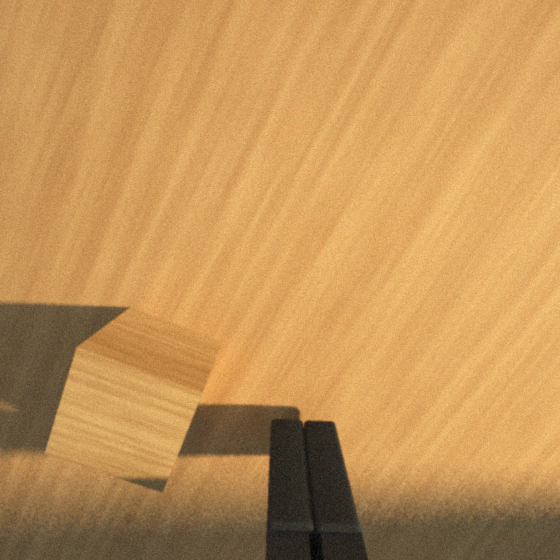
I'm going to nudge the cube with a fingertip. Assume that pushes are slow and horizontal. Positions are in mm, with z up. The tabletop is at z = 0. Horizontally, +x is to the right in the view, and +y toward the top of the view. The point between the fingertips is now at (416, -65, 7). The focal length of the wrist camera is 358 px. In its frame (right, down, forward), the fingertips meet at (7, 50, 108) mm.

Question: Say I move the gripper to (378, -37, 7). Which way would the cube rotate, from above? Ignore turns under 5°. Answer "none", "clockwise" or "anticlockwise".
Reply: anticlockwise

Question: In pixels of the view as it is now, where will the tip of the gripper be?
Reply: (171, 360)

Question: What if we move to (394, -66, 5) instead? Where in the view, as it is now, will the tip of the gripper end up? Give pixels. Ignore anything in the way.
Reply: (229, 445)
